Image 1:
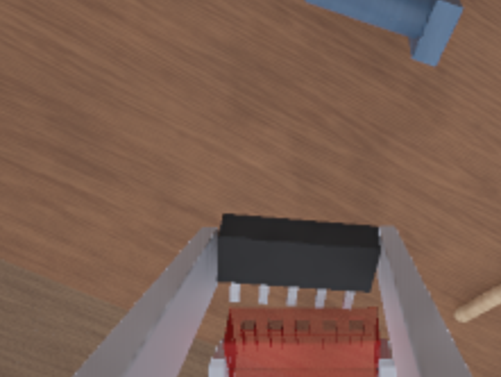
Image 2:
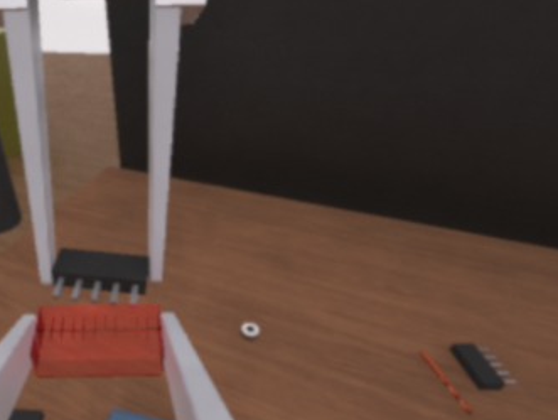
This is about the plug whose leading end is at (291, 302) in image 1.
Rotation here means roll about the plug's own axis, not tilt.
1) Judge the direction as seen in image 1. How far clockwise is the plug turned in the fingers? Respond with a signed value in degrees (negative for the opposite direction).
-2
